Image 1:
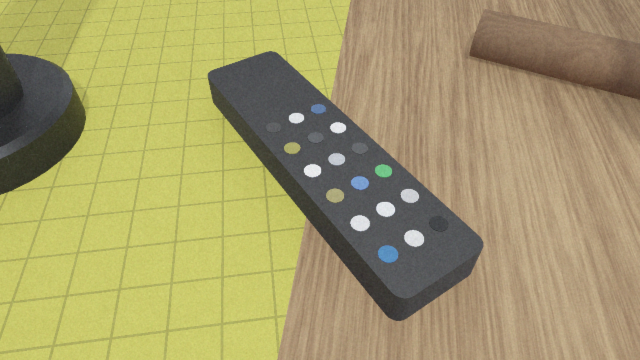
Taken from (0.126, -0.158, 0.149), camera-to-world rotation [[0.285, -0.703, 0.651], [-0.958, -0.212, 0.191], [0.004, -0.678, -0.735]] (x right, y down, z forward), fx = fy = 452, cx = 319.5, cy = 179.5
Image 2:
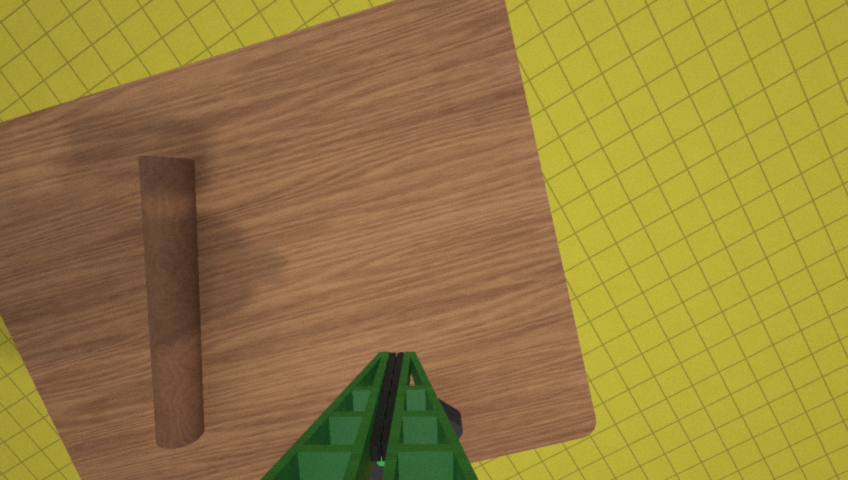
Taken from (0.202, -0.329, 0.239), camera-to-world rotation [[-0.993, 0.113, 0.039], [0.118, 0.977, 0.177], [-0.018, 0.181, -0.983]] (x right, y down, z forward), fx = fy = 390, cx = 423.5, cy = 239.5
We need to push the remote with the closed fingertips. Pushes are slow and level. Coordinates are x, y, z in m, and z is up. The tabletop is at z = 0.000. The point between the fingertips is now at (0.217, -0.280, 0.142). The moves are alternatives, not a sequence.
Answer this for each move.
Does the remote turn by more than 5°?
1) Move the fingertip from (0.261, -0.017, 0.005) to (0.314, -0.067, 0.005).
Yes
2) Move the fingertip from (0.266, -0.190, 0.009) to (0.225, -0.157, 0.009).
Yes
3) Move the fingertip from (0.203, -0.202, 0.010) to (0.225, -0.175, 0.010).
No
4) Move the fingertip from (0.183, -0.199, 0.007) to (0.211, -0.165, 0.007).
No
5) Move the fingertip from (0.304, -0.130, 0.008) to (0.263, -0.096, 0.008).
Yes
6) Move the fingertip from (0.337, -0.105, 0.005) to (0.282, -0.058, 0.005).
Yes
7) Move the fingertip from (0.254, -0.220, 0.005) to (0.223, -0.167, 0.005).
Yes
